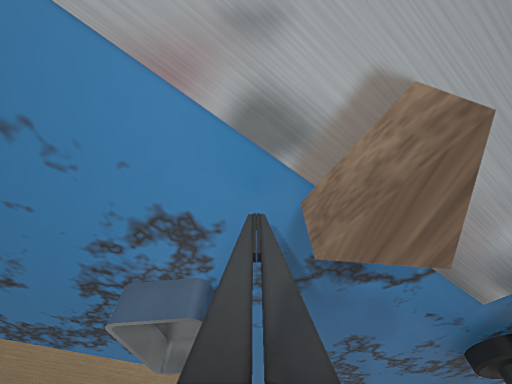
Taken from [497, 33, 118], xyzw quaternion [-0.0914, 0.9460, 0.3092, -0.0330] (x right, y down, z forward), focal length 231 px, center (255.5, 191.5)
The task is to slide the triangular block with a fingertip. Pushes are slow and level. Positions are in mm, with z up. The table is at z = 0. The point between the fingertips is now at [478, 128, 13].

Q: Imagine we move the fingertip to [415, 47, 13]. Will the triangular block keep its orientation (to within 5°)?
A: No

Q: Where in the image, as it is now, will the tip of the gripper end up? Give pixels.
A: [430, 104]

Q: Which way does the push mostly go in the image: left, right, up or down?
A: right

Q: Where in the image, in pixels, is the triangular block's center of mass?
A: [387, 197]

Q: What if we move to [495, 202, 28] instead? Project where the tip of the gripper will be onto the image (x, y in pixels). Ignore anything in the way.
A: [213, 302]

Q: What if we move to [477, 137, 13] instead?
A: [254, 228]

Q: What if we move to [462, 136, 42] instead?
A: [282, 270]
